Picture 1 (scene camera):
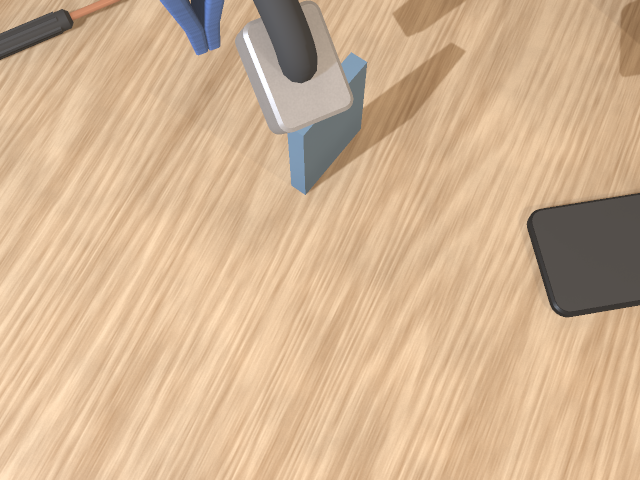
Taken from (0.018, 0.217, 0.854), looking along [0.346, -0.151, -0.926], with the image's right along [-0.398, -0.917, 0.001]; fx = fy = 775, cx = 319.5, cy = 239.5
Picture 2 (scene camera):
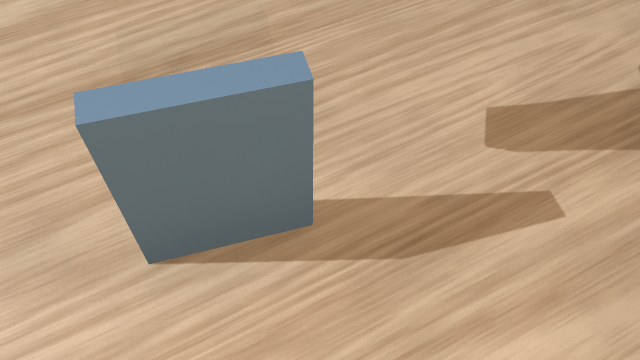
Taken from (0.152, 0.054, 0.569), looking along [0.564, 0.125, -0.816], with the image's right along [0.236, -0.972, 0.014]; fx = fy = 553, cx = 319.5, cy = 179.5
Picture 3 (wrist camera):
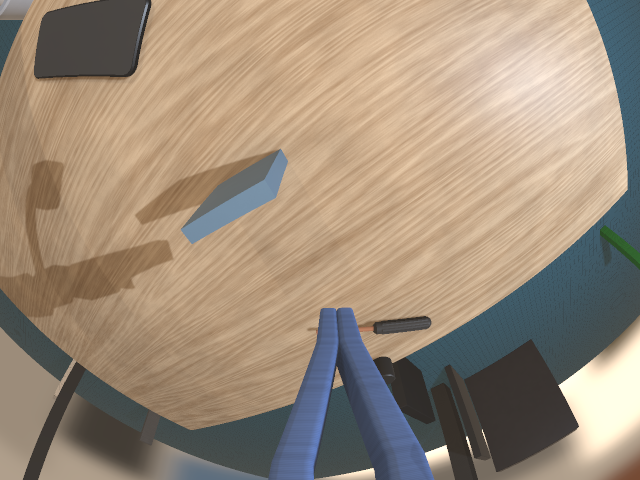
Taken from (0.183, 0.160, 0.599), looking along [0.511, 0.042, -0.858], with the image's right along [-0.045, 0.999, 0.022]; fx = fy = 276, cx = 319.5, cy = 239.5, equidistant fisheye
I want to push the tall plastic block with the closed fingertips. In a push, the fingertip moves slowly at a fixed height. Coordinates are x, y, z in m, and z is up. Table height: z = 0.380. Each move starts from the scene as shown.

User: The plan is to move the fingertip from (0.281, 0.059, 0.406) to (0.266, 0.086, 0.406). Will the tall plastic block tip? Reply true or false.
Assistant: false

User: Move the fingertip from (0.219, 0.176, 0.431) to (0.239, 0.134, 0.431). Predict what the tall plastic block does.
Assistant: It slides along with almost no turn.
